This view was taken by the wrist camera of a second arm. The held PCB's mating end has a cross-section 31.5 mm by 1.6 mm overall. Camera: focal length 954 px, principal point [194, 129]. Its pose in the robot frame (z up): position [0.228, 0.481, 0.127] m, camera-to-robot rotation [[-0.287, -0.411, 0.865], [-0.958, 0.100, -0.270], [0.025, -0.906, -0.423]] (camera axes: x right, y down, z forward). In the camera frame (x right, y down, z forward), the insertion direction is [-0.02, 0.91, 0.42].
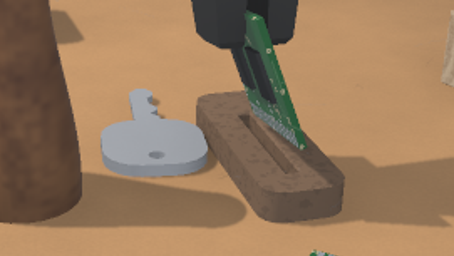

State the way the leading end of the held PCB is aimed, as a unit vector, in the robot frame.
[-0.16, -0.33, -0.93]
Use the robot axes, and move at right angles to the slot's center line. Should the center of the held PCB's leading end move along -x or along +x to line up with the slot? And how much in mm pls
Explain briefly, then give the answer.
Move right ≈ -2.6 mm, along [-0.38, -0.92, 0.00]
Move to the far side ≈ 6.9 mm, along [0.92, -0.38, 0.00]
x: -2.6 × -0.38 + 6.9 × 0.92 = 7.3 mm
So: 7.3 mm +x
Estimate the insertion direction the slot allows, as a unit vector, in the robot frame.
[0.00, 0.00, -1.00]
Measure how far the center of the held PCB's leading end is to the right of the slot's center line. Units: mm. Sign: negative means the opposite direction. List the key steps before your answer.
Leading end at [279, 130], slot at [266, 140]
Gap along the axis ≈ 6.1 mm
Pushed straight in, it lands at [277, 154]
Its miss has a component of 11.3 px right
Scale that way ≈ 4.29 px/mm
Offset = 11.3 / 4.29 = 2.6 mm
So: +2.6
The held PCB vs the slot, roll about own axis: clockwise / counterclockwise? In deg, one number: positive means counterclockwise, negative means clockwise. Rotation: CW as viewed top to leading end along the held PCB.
0
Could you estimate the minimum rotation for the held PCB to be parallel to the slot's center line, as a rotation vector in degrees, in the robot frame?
[19, -9, 0]
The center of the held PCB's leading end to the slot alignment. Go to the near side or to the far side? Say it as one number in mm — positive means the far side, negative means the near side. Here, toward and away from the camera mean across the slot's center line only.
+6.9
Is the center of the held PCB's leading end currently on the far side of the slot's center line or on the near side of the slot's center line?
Near side
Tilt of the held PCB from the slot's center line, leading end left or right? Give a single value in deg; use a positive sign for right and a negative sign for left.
+21
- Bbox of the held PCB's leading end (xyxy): [253, 111, 307, 151]
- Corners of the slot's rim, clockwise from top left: [237, 113], [249, 112], [299, 171], [286, 172]
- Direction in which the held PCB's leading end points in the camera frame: [0.34, 0.88, 0.34]
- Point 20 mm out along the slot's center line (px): [271, 61]
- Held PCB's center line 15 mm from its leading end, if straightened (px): [283, 68]
